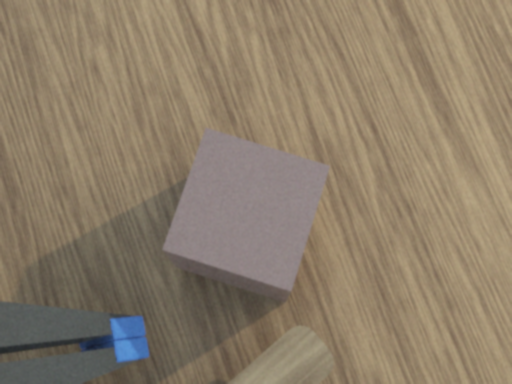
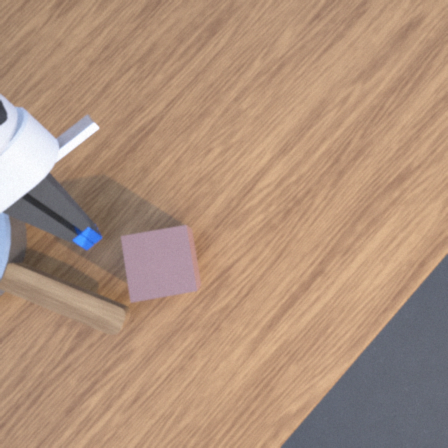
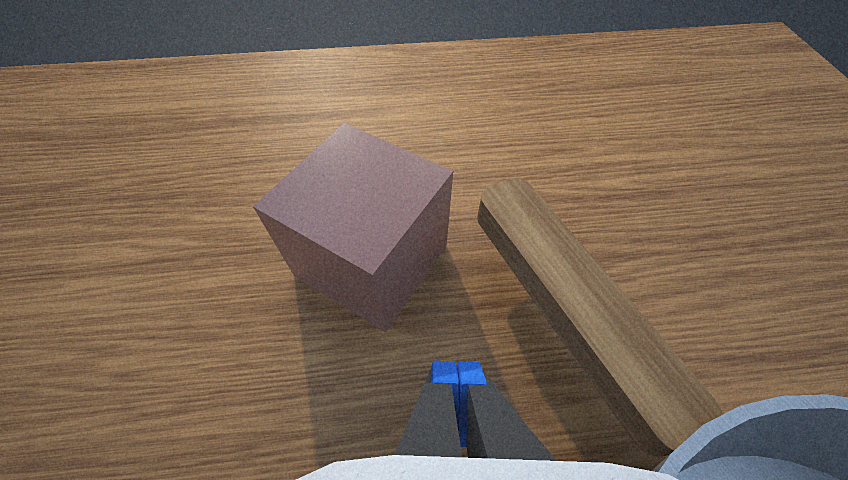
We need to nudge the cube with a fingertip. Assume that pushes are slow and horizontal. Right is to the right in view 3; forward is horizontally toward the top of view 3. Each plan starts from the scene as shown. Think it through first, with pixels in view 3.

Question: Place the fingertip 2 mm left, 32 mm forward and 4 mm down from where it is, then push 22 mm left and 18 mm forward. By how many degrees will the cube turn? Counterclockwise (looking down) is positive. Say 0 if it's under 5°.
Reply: Center of mass: (365, 229)
Path: (447, 309) to (395, 269)
Looking along the push, its line passes 1 mm right of the center of mass.
That leaves almost no lever to turn it.
Answer: 0

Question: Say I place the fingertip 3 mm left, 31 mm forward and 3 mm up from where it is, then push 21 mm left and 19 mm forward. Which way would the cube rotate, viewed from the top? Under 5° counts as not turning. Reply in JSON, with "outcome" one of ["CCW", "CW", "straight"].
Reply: Center of mass: (365, 229)
Path: (444, 305) to (392, 262)
The line of the push goes through the center of mass.
That leaves almost no lever to turn it.
Answer: {"outcome": "straight"}

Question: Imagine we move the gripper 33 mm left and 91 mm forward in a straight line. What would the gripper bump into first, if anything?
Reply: Path of the gripper's tip: (455, 390) to (377, 189)
Height above the table: 11 mm to 11 mm
After 31 mm, a finger hits the cube at (403, 286).
Answer: The cube
